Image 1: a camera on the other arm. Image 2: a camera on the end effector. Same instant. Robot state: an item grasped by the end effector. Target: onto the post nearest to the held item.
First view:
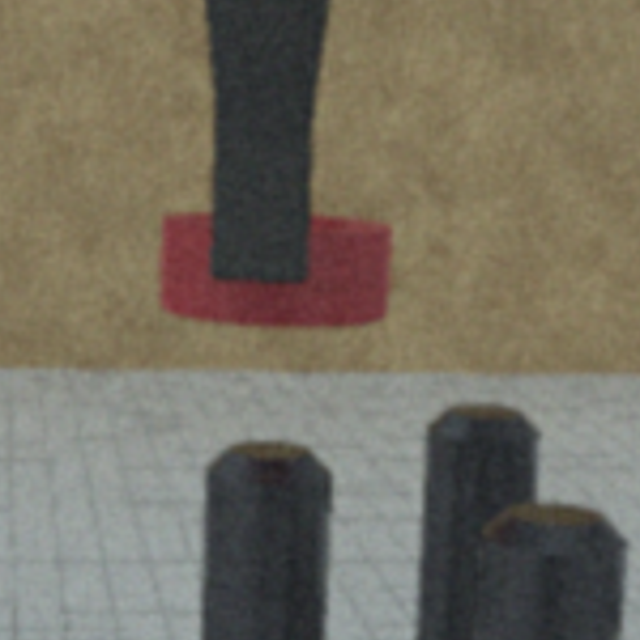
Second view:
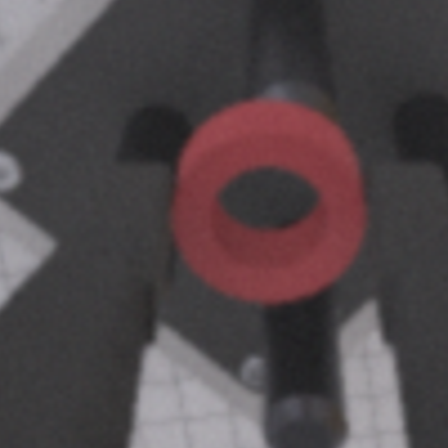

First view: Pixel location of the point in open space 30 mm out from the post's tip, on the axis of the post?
[281, 113]
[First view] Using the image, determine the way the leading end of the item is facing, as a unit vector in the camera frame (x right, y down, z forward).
[-0.04, 0.97, 0.24]
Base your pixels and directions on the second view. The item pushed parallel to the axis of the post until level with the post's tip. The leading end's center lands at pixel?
[268, 133]
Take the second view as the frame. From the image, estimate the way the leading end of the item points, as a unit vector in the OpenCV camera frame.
[0.00, -0.33, 0.95]
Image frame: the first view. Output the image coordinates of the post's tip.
[269, 449]
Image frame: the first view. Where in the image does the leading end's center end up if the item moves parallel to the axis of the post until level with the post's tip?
[268, 455]
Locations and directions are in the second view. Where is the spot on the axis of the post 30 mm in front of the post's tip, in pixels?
[298, 265]
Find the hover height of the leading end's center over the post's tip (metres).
0.0129
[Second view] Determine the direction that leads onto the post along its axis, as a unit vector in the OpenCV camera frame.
[0.00, -0.31, 0.95]
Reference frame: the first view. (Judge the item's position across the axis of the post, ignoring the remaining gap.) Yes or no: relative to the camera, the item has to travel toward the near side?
No
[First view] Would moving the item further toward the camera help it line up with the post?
No
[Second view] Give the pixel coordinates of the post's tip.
[292, 133]
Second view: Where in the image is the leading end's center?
[268, 182]
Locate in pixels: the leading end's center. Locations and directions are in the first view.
[273, 312]
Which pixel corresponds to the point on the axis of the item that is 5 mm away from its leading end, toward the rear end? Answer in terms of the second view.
[268, 205]
